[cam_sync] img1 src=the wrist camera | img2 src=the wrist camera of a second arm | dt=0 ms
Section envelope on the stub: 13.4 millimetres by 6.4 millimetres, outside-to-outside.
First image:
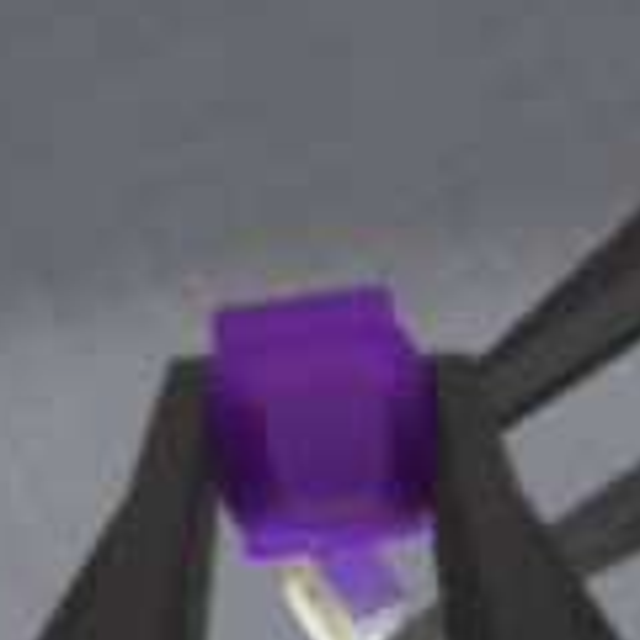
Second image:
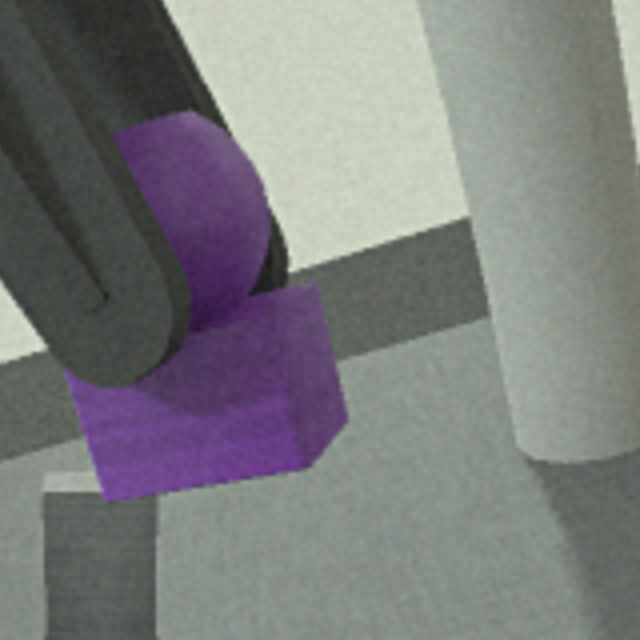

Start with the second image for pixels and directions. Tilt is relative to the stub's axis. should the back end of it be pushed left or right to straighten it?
right
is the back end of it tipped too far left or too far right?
left
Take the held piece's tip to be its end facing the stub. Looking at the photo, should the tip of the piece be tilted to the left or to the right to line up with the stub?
To the left.
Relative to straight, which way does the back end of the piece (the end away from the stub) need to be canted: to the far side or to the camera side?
Camera side
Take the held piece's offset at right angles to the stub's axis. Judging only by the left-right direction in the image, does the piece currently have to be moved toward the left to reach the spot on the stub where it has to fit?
Yes
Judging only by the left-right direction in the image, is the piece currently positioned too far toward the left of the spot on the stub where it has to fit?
No
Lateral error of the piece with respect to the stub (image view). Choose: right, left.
Right
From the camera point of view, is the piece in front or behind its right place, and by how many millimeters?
In front, 4.2 mm
